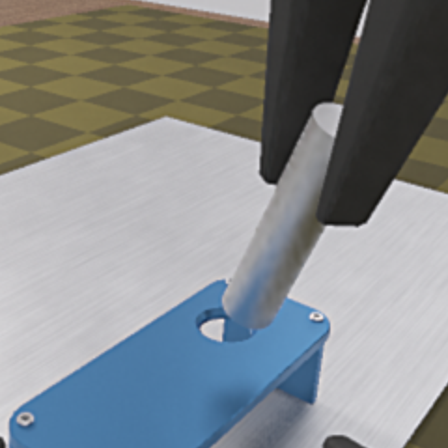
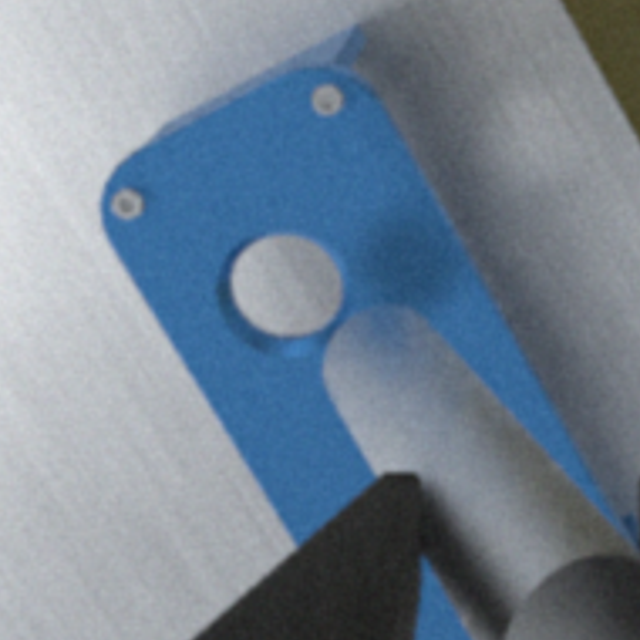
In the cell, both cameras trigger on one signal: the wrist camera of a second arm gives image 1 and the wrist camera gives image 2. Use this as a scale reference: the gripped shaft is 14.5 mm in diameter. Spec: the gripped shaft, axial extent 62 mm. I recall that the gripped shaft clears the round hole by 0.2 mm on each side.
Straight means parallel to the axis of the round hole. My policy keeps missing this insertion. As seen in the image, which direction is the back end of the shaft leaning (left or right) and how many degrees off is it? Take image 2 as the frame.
Right, 17.9 degrees
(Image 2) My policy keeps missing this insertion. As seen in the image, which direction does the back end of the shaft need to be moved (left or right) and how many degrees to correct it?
Left, 17.9 degrees
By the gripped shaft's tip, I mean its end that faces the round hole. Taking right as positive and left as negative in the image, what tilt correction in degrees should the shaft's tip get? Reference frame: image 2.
17.9°
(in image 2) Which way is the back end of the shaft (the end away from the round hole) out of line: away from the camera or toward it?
Toward it
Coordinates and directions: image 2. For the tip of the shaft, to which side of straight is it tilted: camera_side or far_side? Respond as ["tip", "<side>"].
["tip", "far_side"]
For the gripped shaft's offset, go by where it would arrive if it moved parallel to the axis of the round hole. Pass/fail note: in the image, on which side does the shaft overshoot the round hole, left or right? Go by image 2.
Right
